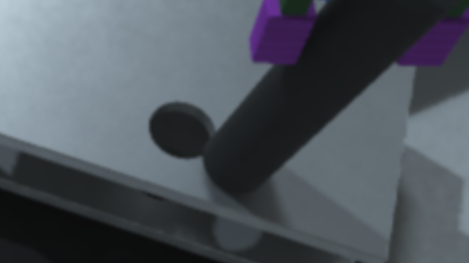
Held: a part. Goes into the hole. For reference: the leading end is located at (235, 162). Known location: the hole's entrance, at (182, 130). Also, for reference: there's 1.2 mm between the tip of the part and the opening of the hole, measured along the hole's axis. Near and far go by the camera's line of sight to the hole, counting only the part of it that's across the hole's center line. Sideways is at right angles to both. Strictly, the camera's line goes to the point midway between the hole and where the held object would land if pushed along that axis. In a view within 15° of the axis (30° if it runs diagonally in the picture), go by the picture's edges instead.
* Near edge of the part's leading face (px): (221, 188)
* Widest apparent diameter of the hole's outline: 69 px
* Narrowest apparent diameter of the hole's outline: 55 px
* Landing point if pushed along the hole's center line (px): (234, 164)

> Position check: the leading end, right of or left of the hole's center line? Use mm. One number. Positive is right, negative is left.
15.4

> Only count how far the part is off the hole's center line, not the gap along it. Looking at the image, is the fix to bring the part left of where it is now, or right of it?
The fix is to bring it left.

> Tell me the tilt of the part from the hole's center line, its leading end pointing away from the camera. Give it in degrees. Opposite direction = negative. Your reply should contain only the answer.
3.6

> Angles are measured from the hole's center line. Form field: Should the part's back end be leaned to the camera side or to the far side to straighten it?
The back end should be leaned 3.6° to the far side.

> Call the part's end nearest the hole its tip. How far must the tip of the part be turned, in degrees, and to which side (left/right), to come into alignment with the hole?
6.2 degrees, right

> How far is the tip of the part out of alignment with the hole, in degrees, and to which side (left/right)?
6.2 degrees, left

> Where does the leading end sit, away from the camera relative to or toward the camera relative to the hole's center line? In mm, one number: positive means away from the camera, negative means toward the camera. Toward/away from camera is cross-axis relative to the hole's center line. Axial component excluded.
-2.3

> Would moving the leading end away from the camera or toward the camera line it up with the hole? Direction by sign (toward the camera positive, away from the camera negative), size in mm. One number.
-2.3
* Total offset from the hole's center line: 15.6 mm
